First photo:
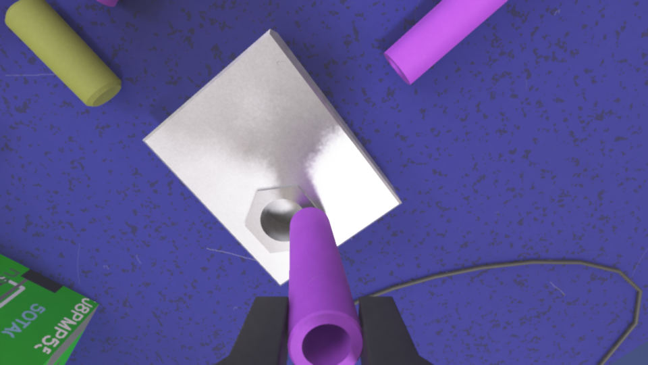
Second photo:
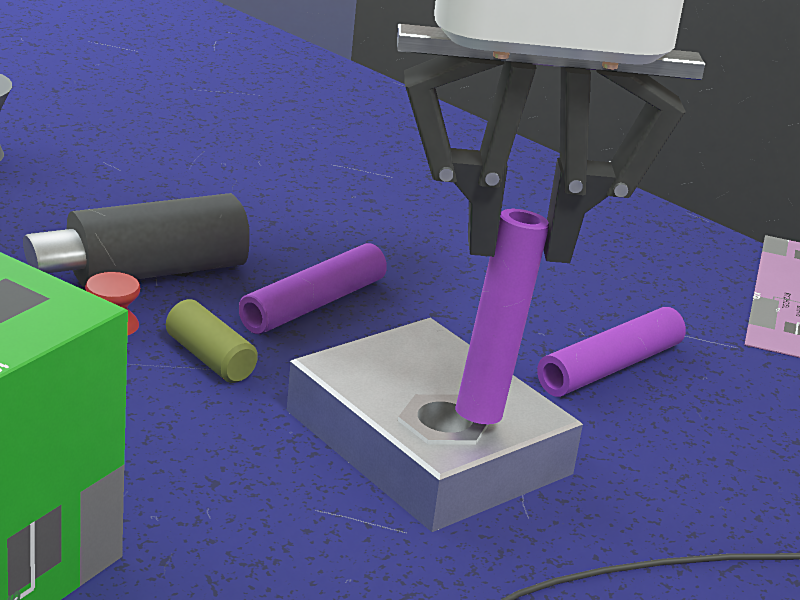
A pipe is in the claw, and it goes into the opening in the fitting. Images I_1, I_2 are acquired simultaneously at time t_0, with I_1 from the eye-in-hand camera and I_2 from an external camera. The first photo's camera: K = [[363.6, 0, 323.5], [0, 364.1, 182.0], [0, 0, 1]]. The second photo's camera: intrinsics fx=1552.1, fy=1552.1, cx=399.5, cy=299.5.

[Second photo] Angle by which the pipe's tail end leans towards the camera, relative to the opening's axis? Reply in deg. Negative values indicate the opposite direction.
-6
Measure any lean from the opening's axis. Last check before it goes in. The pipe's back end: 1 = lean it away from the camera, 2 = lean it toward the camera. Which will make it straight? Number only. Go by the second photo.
2
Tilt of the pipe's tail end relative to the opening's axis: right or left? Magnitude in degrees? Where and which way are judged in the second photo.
right, 4 deg
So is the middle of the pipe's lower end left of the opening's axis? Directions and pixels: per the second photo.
no
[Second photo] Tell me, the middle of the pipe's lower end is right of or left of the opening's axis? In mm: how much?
right, 11.6 mm
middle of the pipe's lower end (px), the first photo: [310, 226]
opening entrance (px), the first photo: [283, 220]
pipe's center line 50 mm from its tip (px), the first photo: [318, 288]
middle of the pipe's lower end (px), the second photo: [478, 412]
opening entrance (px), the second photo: [445, 416]
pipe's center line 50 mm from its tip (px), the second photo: [509, 284]
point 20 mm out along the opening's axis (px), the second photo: [452, 368]
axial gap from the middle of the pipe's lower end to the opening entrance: 3.7 mm
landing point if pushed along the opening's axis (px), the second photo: [477, 420]
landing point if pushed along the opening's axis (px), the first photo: [310, 222]
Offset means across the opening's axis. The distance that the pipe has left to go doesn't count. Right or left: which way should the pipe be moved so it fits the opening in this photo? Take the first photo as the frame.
left
